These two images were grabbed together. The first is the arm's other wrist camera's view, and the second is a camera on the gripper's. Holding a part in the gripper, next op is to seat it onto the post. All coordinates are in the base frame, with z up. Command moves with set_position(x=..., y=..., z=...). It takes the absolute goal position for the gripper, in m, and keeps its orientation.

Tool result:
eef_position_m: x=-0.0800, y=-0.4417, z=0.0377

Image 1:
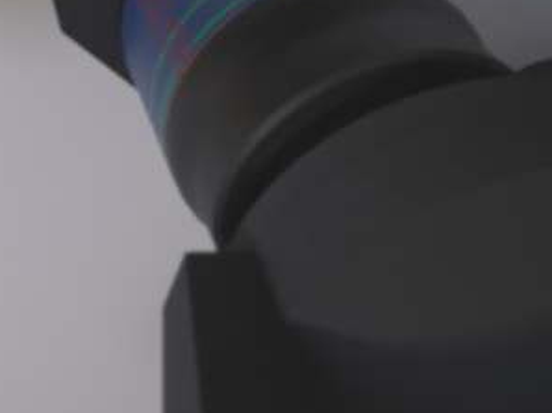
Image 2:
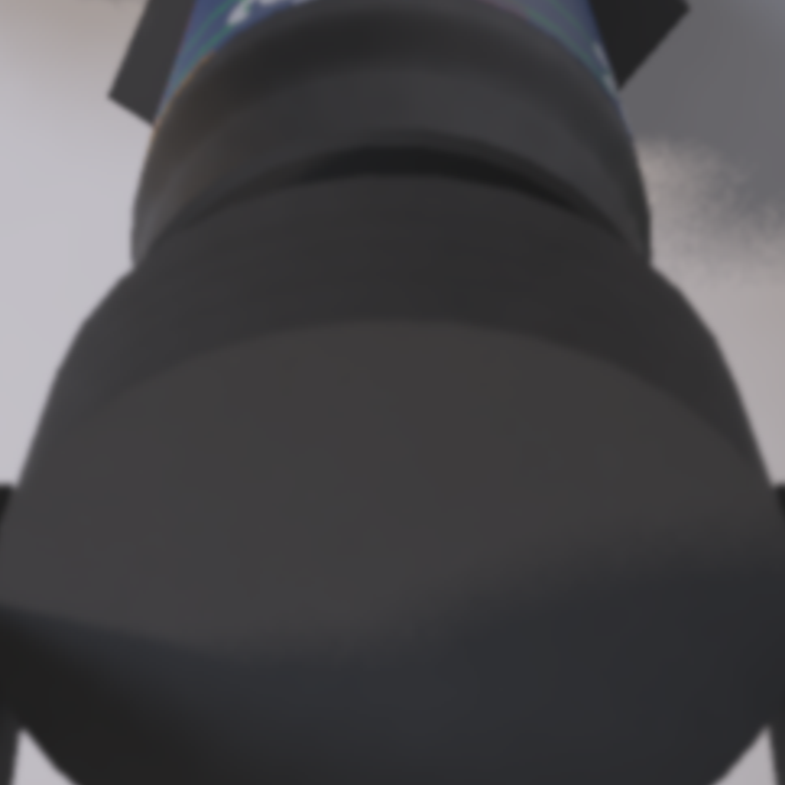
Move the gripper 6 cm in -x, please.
set_position(x=-0.1400, y=-0.4417, z=0.0377)
